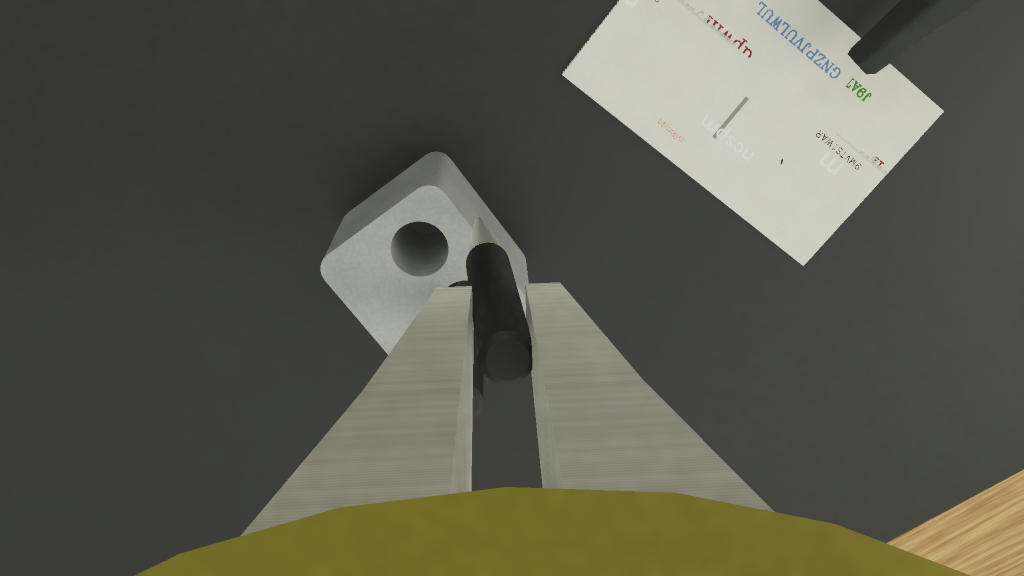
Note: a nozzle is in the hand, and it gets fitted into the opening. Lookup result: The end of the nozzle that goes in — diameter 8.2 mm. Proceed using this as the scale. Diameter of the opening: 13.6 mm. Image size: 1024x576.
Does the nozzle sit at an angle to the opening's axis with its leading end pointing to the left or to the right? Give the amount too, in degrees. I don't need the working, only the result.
3 degrees left
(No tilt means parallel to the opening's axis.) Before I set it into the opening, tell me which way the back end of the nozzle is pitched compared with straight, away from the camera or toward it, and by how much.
Toward the camera by 3°
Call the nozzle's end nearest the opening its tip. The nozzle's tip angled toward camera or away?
away
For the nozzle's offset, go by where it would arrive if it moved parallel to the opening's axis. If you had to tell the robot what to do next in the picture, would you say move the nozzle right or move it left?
I'd say move it left.
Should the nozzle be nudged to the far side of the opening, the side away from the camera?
Yes
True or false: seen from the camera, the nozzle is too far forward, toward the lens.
True
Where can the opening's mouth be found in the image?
x=419, y=249
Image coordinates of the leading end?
x=478, y=220
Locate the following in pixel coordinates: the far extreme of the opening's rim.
x=416, y=276
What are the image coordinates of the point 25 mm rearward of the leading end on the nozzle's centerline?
x=484, y=249
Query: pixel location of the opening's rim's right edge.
x=448, y=252
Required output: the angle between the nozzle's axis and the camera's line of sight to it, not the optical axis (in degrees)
14
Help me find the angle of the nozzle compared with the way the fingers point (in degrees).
3
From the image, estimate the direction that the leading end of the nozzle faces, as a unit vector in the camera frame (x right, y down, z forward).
[-0.08, -0.30, 0.95]
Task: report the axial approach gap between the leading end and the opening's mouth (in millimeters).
1
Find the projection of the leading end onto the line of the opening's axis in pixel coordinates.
x=419, y=251
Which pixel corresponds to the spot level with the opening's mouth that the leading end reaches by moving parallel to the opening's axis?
x=478, y=218
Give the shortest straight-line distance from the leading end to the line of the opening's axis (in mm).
16
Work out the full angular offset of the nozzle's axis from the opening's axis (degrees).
4
